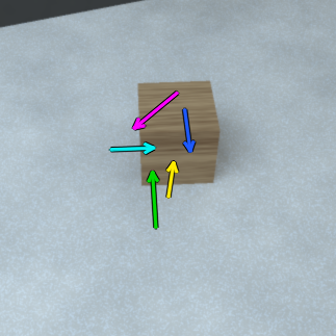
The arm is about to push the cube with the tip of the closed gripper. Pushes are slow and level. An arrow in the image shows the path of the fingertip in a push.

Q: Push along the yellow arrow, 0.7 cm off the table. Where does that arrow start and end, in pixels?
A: From (168, 196) to (173, 162)

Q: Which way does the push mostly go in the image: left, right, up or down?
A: up

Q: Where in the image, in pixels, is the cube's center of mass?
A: (175, 133)

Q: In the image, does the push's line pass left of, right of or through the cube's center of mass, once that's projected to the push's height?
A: Through it

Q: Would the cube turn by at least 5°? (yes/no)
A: no
